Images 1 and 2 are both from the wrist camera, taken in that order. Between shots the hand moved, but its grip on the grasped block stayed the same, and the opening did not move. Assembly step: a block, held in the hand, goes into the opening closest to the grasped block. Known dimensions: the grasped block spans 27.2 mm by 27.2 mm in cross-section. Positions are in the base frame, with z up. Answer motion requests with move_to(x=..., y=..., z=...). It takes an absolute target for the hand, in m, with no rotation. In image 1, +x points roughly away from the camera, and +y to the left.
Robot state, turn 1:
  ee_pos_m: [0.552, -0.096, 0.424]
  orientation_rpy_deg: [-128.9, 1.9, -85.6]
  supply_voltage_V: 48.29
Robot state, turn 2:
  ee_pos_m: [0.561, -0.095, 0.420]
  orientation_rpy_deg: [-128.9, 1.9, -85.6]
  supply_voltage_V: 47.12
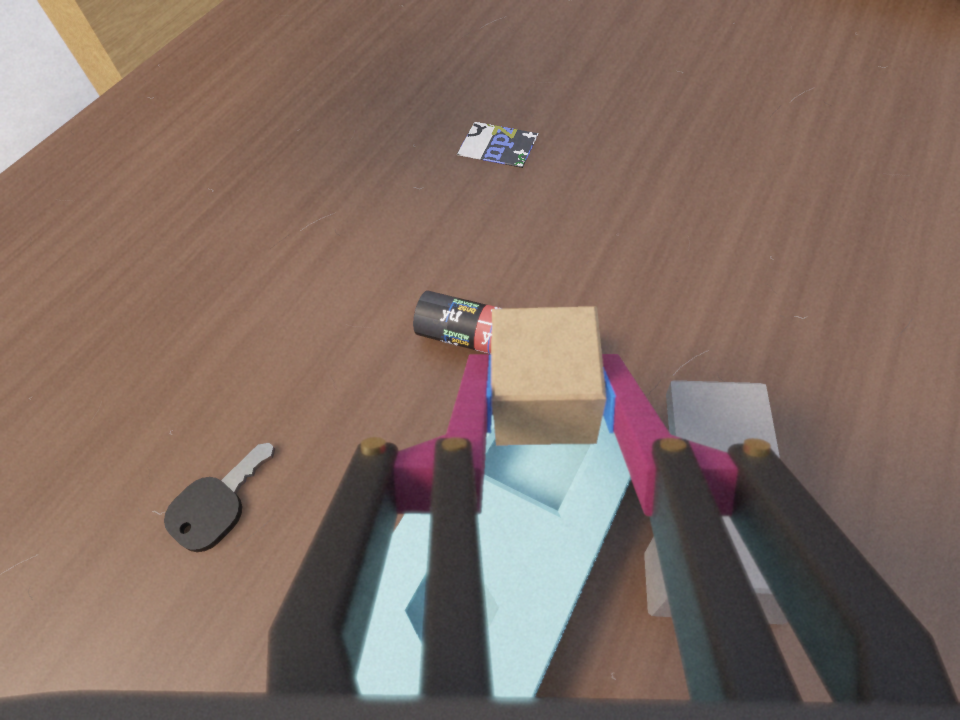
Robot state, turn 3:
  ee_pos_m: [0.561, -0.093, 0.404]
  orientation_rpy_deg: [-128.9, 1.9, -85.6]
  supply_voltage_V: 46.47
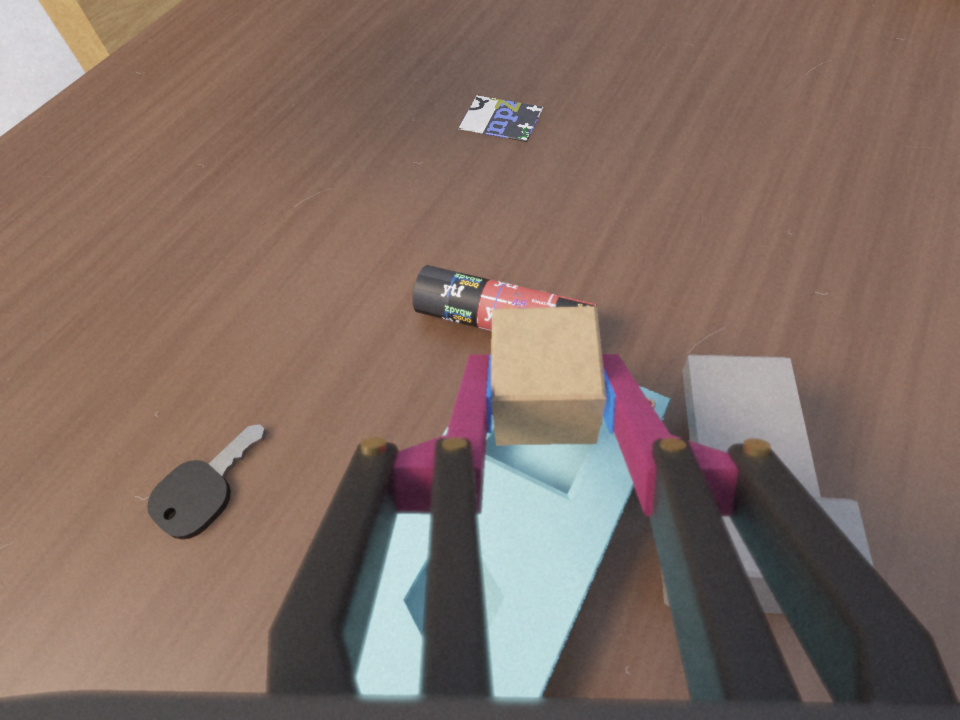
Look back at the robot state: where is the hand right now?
[0.561, -0.093, 0.404]
